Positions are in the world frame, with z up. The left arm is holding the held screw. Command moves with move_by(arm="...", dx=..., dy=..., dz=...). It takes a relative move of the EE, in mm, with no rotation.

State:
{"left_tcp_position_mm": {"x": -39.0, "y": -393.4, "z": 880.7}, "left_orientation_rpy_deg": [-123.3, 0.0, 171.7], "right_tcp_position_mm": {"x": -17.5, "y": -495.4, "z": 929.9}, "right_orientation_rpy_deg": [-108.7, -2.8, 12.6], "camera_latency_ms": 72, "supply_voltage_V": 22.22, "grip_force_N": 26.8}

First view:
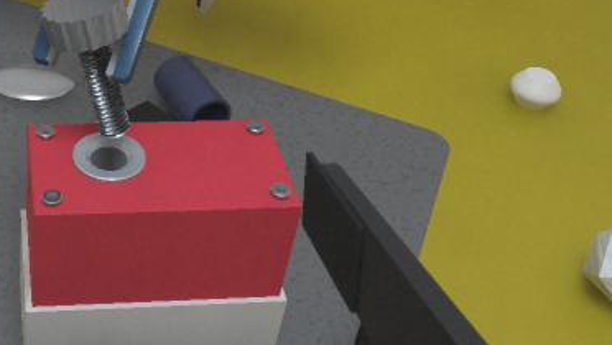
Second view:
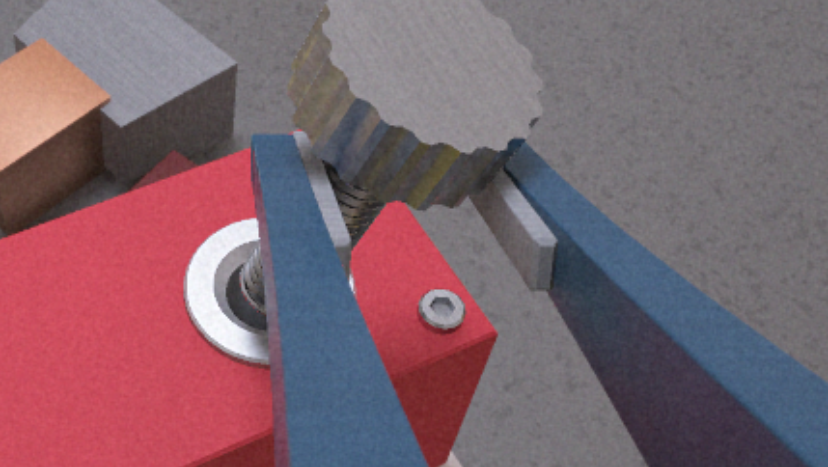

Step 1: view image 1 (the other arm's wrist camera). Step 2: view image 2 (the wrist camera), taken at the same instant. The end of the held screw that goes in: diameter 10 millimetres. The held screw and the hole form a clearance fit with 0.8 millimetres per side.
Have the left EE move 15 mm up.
move_by(arm="left", dx=0.0, dy=0.0, dz=15.0)
